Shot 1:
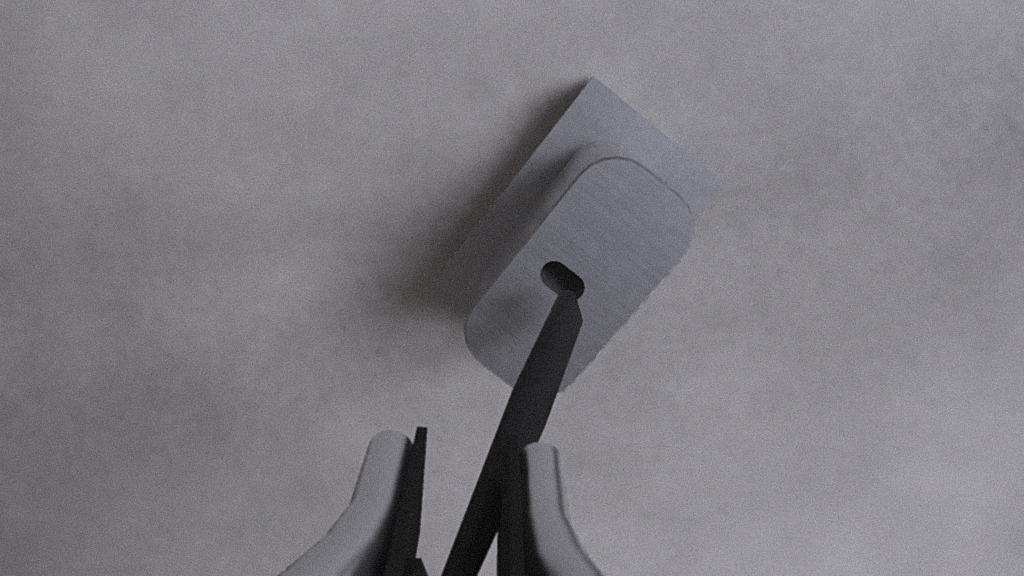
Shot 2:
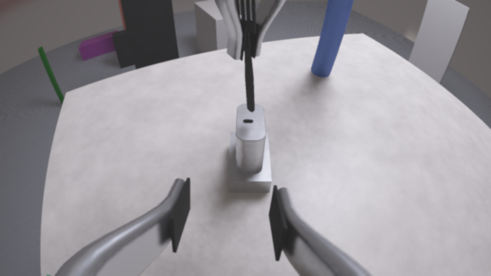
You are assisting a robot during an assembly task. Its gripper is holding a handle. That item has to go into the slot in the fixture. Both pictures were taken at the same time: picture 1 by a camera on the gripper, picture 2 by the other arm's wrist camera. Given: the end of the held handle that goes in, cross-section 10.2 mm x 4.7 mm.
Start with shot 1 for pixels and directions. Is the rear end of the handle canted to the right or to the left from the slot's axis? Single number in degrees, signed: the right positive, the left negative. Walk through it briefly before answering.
Leading end at [572, 303]
50 mm back along its center line: [531, 400]
If it were straight, that would be at [574, 379]
The difference has a component of 42.5 px to the left
At about 5.52 px/mm, that's 42.5 / 5.52 = 7.7 mm
Its rear end leans asin(7.7 / 50) = 9° that way, so its leading end points to the right
Answer: -9
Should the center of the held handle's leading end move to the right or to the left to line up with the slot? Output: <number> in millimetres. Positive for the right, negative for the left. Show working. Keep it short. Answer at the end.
Leading end at [572, 303], slot at [562, 281]
Gap along the axis ≈ 15.9 mm
Pushed straight in, it lands at [572, 287]
Its miss has a component of 9.7 px to the right
Scale that way ≈ 3.83 px/mm
Offset = 9.7 / 3.83 = 2.5 mm
Answer: -2.5
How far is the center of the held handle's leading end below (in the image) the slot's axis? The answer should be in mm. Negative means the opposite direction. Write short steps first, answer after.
Leading end at [572, 303], slot at [562, 281]
Gap along the axis ≈ 15.9 mm
Pushed straight in, it lands at [572, 287]
Its miss has a component of 6.2 px toward the bottom of the picture
Scale that way ≈ 3.7 px/mm
Offset = 6.2 / 3.7 = 1.7 mm
Answer: 1.7
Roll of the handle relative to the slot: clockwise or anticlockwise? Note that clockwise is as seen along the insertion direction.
clockwise
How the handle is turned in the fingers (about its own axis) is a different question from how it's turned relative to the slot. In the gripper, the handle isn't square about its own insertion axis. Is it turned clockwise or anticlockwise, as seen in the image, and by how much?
anticlockwise, 23°
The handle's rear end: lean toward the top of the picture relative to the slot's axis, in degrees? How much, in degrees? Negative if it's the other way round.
-5
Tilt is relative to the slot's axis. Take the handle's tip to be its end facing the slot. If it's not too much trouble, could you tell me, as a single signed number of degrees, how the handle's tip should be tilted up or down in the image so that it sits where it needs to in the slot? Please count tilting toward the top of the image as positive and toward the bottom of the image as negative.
-5°
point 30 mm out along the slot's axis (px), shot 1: [561, 313]
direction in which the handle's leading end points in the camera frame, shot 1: [0.22, -0.34, 0.92]
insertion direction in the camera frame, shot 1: [0.07, -0.25, 0.97]
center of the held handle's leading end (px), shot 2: [251, 110]
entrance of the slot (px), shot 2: [248, 121]
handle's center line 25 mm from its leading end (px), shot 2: [250, 95]
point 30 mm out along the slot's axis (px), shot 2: [248, 101]
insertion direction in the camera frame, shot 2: [-0.01, 0.70, 0.71]
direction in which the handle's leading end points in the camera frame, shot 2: [0.05, 0.57, 0.82]
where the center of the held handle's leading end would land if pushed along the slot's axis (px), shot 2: [250, 121]
